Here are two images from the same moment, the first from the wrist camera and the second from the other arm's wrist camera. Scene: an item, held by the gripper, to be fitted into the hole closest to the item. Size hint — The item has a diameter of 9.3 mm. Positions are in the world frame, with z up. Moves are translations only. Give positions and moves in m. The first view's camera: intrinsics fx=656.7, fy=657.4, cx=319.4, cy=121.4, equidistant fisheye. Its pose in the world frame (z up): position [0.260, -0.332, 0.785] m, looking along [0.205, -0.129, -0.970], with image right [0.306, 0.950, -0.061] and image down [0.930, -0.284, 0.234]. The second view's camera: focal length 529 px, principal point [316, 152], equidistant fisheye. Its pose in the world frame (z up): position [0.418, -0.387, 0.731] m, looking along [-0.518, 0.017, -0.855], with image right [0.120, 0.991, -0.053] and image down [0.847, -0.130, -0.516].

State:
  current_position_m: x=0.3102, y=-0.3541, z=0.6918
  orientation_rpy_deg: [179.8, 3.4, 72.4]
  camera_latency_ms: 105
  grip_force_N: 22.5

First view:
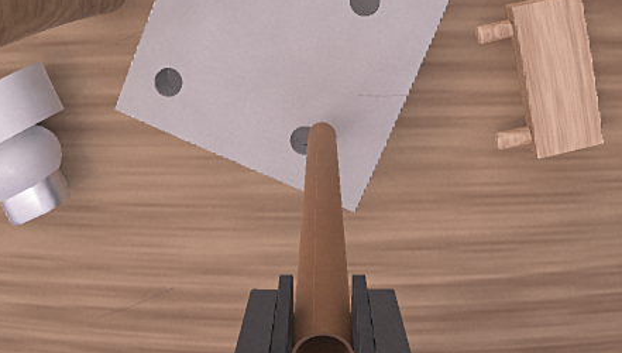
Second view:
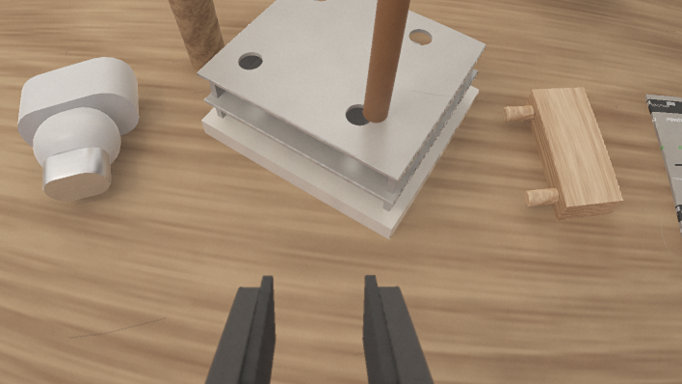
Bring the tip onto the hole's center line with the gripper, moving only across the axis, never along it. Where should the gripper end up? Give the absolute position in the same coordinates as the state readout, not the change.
x=0.3102, y=-0.3601, z=0.6921
